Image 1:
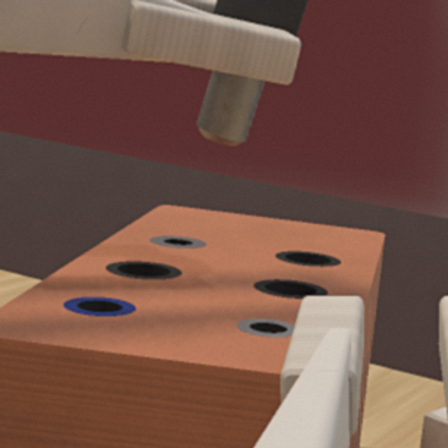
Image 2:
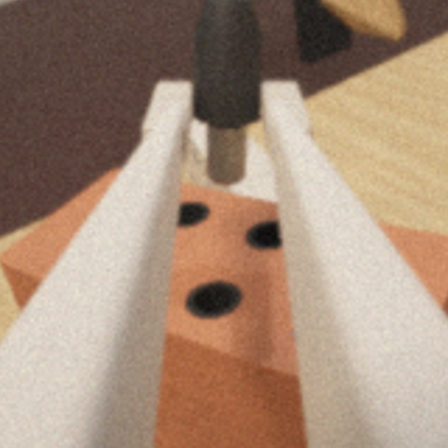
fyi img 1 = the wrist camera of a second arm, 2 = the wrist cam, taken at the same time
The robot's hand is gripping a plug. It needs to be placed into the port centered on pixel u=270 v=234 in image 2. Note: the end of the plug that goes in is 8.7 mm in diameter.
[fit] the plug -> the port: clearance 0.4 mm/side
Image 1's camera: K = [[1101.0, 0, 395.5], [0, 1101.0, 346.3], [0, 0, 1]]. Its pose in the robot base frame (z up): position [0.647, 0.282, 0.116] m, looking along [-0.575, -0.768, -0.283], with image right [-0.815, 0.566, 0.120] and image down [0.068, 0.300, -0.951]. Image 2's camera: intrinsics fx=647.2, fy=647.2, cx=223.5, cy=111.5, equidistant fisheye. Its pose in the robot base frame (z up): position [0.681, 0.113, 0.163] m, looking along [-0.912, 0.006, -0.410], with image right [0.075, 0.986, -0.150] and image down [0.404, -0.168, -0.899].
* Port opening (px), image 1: (290, 289)
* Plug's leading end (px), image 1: (219, 139)
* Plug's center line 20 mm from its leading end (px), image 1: (255, 24)
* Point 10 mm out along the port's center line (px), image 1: (296, 233)
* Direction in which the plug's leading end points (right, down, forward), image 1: [-0.35, 0.88, 0.32]
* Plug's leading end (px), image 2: (226, 180)
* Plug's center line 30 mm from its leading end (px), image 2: (228, 40)
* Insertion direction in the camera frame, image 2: [0.15, 0.90, 0.41]
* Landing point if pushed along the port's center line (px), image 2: (241, 269)
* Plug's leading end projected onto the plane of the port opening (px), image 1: (208, 279)
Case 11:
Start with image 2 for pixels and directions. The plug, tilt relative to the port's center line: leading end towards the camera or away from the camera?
Towards
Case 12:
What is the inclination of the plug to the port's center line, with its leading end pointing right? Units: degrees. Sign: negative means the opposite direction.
-10
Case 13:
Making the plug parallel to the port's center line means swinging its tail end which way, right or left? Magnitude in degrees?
Left, 10°
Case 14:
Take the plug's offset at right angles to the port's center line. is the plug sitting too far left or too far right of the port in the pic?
too far left
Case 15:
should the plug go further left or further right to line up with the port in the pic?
further right
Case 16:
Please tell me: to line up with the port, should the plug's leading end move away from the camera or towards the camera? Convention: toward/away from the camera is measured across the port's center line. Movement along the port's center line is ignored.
Away
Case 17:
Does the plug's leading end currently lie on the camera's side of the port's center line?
Yes
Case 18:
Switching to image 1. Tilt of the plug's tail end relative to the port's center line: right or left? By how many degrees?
Right, 13°
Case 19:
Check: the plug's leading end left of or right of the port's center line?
Left
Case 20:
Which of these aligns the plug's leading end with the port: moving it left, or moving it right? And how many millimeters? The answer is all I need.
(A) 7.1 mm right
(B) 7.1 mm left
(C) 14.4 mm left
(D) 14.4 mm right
D
